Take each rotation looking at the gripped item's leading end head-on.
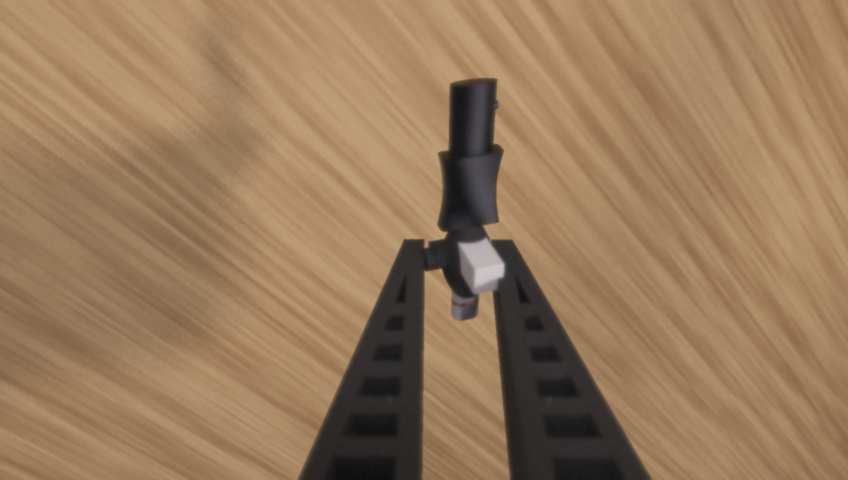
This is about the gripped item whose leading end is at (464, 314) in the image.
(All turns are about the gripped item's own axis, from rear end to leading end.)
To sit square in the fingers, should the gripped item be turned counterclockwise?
Yes
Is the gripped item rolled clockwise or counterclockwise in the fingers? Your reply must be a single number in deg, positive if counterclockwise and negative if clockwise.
-18
